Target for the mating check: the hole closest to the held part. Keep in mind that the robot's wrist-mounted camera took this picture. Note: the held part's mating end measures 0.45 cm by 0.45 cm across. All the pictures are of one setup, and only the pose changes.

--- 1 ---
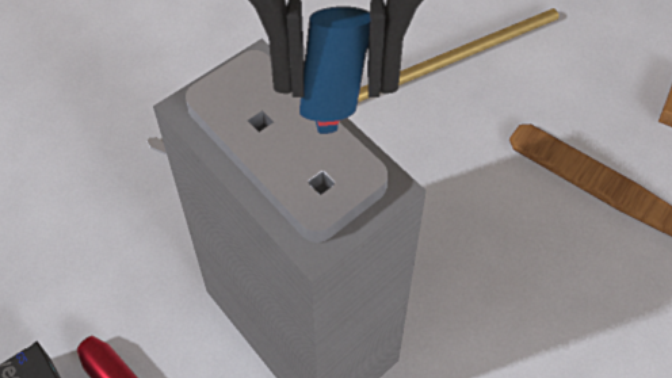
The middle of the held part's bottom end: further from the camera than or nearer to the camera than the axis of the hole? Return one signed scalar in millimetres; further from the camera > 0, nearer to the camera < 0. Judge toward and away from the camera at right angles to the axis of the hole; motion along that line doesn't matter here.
-1.9

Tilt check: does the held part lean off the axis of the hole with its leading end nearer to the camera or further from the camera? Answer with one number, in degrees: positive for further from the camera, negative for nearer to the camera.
-5

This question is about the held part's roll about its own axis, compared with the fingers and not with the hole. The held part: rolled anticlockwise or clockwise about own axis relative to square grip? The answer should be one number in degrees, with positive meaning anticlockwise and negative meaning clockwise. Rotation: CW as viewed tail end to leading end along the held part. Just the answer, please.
11

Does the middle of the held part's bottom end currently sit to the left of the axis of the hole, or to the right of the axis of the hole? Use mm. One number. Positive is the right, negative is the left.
1.2

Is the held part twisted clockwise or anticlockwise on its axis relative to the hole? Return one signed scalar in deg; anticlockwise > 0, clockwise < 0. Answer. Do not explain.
-30

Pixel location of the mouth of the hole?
(321, 182)

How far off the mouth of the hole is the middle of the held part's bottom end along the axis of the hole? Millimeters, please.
26.3 mm

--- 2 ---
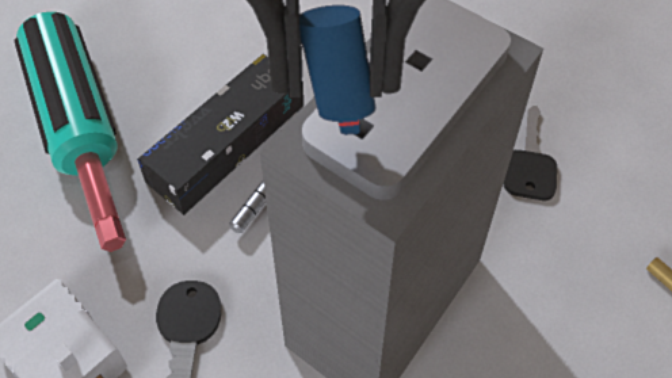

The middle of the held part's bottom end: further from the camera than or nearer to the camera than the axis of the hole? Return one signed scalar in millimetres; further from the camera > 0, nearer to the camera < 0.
-4.2

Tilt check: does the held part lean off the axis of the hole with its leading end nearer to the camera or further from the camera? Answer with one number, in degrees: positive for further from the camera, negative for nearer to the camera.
-6

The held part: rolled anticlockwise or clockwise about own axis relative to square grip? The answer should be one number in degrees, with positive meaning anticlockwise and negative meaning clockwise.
0

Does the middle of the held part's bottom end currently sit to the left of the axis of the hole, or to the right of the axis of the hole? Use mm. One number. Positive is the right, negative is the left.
-2.0

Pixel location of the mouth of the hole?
(359, 127)

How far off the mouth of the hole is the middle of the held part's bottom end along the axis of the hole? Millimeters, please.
4.6 mm

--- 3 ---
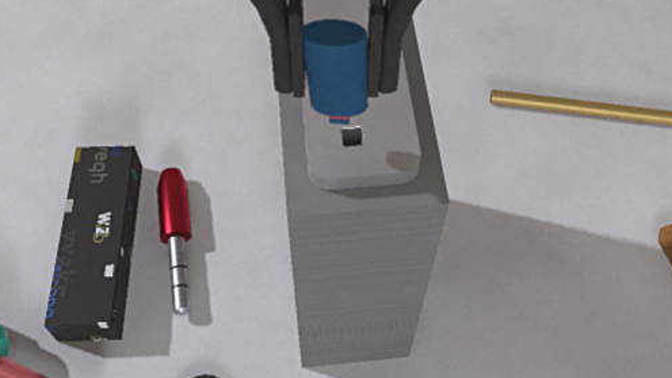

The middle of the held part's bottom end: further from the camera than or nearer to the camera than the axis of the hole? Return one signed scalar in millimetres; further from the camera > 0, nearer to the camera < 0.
-2.1

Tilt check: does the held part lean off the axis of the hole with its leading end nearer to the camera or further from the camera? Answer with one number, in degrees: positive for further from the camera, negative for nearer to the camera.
3

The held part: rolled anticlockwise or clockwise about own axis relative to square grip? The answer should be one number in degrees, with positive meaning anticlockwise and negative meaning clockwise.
-5

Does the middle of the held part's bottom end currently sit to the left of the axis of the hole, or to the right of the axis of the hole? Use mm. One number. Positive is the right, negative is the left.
-3.1

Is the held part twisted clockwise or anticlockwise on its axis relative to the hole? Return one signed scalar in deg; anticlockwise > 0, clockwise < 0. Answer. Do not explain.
-11

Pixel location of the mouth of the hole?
(352, 136)

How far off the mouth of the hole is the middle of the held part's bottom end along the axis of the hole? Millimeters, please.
11.4 mm

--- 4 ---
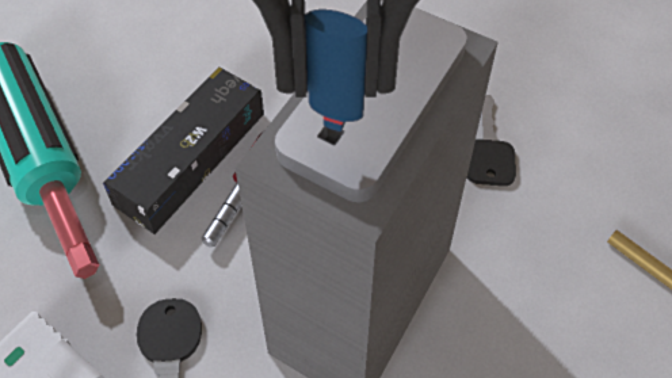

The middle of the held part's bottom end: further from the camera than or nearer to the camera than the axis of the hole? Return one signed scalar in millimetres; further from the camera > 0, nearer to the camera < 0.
-4.4

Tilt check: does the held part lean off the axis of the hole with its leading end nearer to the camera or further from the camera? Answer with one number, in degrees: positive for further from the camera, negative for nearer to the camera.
0

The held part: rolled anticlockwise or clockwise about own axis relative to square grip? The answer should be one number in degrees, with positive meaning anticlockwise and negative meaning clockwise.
-21

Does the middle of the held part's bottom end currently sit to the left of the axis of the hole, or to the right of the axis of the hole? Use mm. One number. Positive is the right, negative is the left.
1.2

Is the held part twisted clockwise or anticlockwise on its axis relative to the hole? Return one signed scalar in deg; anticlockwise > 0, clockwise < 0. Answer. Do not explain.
10

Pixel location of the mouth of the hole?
(331, 133)

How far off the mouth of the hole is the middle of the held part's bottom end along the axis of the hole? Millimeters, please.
9.8 mm

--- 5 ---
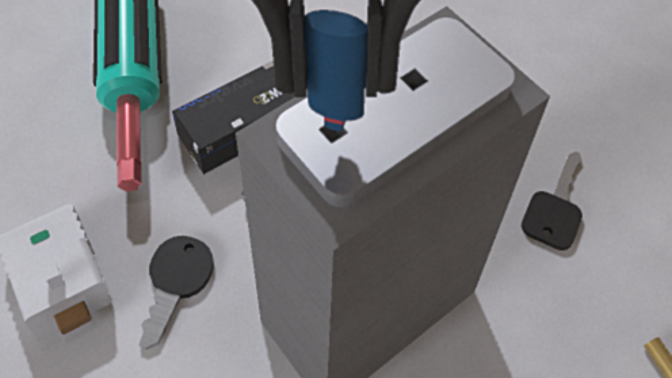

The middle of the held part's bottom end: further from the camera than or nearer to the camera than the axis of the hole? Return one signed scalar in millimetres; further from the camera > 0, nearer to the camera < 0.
-2.2

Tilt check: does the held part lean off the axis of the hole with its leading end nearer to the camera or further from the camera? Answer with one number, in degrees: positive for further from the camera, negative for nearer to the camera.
-1

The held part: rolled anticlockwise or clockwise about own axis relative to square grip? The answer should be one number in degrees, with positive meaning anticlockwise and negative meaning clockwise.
-16

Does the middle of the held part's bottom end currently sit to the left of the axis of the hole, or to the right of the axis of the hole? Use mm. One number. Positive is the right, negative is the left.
0.5

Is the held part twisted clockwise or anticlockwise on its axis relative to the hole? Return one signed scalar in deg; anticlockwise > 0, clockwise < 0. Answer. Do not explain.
36

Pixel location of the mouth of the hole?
(333, 130)

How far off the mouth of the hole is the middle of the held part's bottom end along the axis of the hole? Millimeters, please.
5.7 mm

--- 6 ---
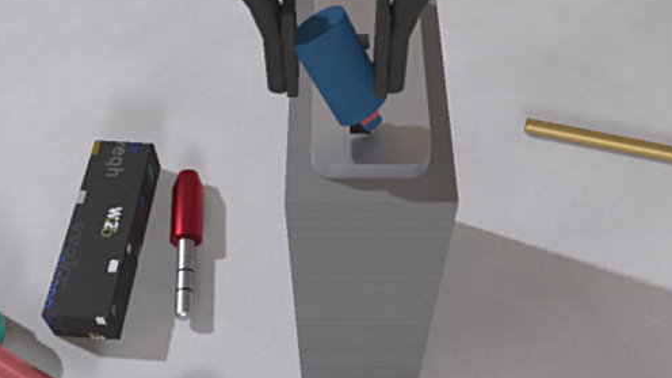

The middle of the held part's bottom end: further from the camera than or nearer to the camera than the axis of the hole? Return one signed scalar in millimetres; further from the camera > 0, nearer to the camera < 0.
-0.8

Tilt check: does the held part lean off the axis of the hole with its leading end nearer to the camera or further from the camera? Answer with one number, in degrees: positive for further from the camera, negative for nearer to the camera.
0

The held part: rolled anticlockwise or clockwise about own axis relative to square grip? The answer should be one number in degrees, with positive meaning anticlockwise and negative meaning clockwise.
30

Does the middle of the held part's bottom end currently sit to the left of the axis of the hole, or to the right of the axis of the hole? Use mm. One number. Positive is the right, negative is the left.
2.6

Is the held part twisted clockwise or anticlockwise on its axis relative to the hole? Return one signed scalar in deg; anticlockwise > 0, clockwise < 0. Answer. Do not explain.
30

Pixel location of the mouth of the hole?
(361, 124)

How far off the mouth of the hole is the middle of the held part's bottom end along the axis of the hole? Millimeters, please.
1.6 mm

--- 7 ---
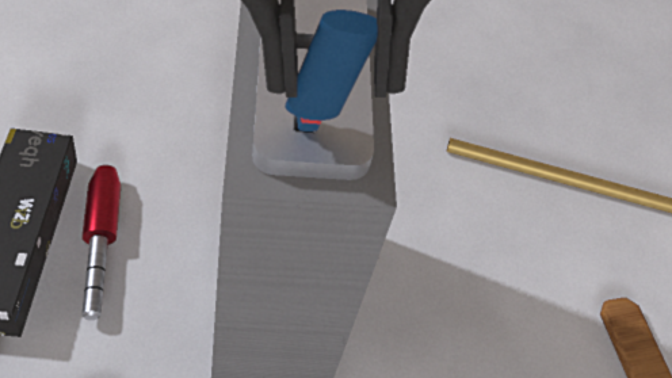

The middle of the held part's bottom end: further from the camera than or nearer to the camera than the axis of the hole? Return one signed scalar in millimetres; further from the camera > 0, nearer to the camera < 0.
-1.2

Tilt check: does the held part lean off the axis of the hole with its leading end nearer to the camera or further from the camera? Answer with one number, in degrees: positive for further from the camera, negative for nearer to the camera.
-3

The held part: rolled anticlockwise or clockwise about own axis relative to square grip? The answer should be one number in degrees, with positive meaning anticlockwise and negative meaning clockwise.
8

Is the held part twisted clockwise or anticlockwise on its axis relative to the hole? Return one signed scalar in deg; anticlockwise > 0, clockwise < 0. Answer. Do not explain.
7

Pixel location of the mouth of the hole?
(305, 122)

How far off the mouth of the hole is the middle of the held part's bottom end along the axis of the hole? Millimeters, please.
0.4 mm

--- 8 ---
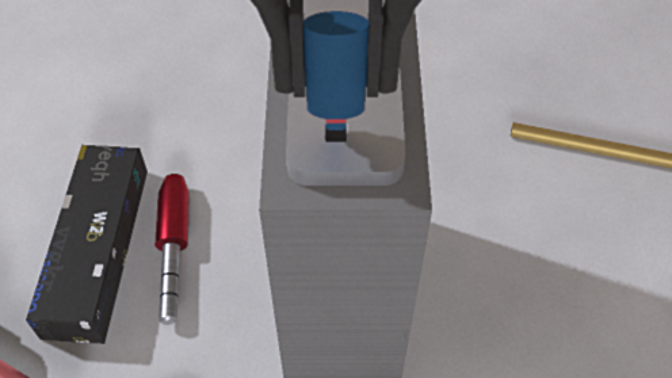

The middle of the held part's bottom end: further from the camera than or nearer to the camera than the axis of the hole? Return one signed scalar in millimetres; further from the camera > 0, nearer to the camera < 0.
0.0

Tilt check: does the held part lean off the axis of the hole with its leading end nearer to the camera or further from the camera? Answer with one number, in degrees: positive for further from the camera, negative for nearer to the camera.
0

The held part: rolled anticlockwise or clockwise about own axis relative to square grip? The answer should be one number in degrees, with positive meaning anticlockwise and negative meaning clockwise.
0

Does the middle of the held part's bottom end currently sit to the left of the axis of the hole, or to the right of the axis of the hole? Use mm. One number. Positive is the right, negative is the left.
0.0

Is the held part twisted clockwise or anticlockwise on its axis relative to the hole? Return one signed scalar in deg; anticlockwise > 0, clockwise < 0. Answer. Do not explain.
0

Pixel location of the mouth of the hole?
(336, 132)

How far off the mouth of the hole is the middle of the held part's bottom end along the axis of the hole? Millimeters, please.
2.9 mm
